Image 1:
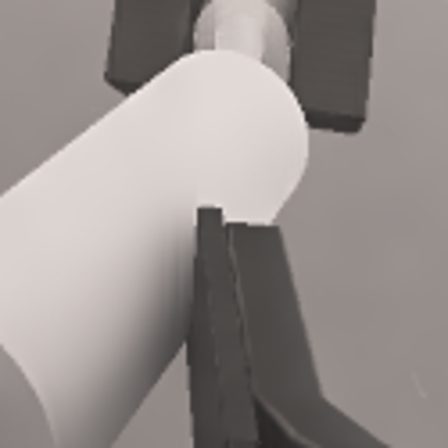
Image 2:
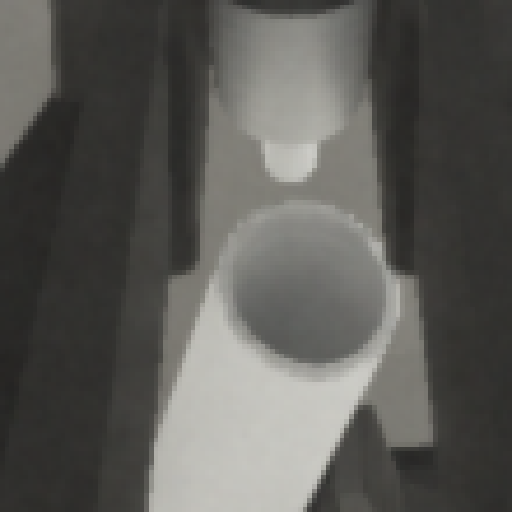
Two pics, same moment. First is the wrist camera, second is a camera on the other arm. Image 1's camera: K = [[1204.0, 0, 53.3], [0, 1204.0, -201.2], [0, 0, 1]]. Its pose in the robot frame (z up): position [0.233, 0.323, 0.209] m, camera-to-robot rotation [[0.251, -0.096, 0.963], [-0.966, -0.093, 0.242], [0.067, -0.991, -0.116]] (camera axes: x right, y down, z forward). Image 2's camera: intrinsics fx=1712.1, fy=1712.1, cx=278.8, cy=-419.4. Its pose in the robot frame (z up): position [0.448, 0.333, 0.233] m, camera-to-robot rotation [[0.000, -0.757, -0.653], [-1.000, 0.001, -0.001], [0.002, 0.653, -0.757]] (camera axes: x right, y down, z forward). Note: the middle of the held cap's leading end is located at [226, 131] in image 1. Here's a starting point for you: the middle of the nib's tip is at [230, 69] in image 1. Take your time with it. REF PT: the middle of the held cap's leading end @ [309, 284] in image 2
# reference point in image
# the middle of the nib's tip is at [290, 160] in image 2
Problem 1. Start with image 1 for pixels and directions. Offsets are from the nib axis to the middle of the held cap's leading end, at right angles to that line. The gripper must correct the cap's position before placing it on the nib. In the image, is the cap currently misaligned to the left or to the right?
To the right
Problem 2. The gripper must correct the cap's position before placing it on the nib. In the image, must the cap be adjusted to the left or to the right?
To the left
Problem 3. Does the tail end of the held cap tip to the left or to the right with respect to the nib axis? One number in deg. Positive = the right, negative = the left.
-11
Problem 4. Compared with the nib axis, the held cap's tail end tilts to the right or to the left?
left
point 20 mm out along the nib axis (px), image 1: [202, 148]
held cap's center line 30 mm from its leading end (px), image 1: [70, 292]
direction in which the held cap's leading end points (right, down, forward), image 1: [0.43, -0.07, 0.90]
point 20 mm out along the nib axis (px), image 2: [288, 305]
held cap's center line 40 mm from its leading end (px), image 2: [215, 507]
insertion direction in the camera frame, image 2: [0.00, -0.76, -0.65]
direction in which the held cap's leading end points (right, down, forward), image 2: [0.19, -0.75, -0.63]
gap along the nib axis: 16 mm
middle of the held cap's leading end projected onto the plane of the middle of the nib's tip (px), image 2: [311, 164]
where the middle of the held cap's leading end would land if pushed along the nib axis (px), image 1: [245, 68]
